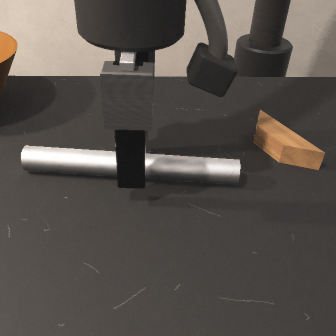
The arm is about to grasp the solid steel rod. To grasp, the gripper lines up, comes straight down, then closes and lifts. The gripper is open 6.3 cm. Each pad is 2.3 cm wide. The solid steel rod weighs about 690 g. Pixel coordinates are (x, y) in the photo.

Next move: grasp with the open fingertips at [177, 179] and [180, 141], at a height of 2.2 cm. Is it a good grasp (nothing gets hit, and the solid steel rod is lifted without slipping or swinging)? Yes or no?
No
